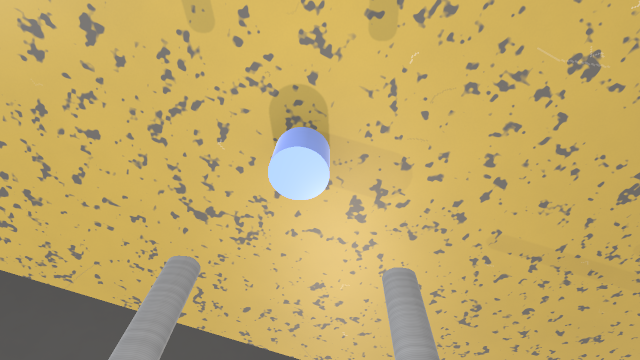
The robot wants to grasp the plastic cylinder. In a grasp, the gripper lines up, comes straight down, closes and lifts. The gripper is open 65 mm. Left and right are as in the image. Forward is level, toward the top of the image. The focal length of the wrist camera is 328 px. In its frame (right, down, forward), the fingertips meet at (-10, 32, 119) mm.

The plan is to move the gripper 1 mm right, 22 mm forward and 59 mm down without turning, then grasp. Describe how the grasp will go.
It slips out as the fingers close.
